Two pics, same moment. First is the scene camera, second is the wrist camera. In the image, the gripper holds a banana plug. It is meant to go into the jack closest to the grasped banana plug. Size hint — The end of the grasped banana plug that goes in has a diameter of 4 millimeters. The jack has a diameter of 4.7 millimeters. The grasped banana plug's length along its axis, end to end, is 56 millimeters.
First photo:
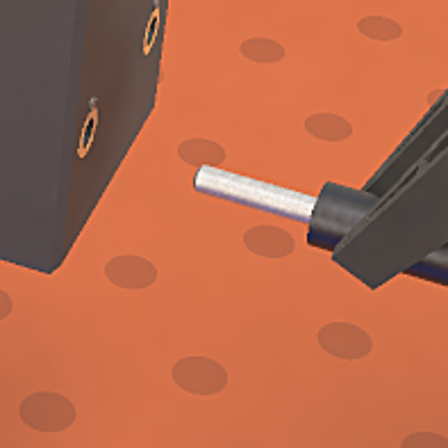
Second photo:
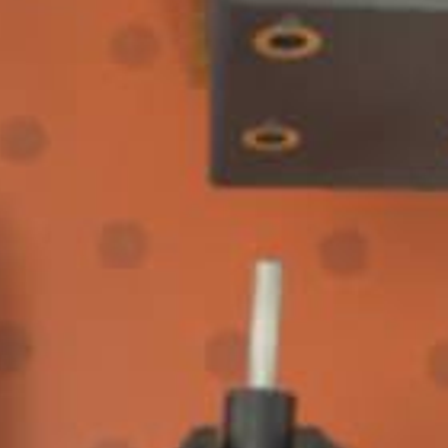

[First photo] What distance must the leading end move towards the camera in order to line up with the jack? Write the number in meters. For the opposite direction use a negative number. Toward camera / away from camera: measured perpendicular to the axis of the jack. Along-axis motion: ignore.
+0.0013

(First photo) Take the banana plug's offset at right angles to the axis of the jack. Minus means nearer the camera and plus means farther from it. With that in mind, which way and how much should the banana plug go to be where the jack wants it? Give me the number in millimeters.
-1.3 mm

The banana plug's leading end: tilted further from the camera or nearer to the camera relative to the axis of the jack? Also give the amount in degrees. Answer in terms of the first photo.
further, 5°

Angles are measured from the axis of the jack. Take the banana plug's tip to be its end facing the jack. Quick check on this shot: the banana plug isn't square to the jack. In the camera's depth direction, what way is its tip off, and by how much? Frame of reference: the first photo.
Away from the camera, 5°
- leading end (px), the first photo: (196, 177)
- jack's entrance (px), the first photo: (87, 133)
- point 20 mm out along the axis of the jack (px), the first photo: (221, 170)
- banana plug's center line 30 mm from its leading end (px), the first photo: (403, 238)
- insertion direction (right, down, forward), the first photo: [-0.92, -0.28, 0.29]
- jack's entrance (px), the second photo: (270, 138)
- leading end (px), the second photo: (270, 262)
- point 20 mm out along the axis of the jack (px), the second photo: (272, 282)
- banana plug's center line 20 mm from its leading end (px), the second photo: (260, 411)
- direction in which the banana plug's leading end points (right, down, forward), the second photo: [0.08, -0.96, 0.28]
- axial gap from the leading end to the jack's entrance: 0.0166 m
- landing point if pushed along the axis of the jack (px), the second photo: (268, 144)
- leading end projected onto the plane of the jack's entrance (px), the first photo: (86, 146)

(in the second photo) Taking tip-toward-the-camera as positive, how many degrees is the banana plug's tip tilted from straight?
-3 degrees

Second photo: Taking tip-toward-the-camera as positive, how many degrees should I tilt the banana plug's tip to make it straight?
3 degrees

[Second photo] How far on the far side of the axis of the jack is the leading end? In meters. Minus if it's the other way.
+0.0022
